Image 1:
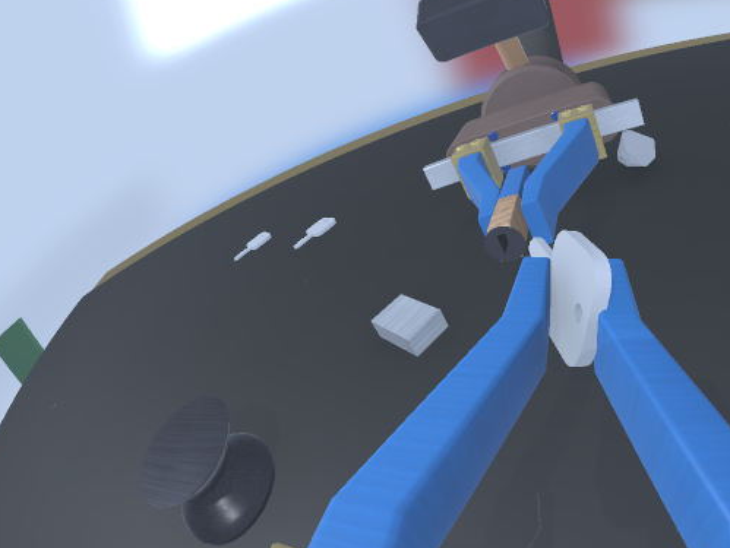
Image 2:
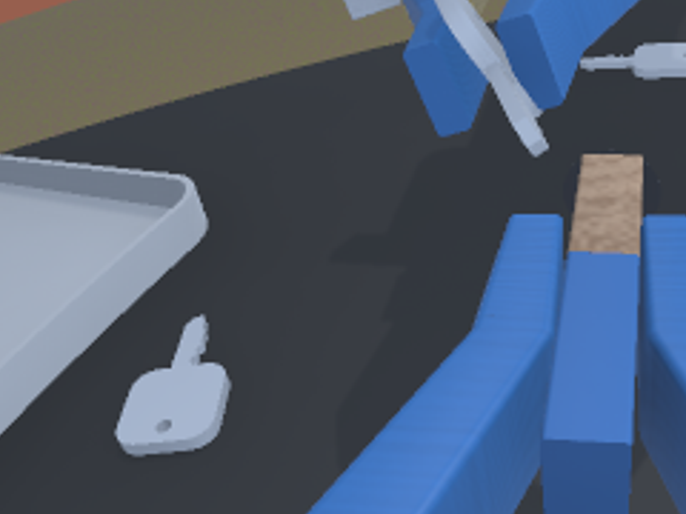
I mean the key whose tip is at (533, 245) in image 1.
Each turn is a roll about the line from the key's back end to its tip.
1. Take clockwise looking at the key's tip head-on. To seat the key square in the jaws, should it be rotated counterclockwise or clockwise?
Clockwise

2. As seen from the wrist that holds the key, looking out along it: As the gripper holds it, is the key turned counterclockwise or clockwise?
Clockwise

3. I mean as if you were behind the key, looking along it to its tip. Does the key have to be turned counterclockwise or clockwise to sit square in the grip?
Counterclockwise
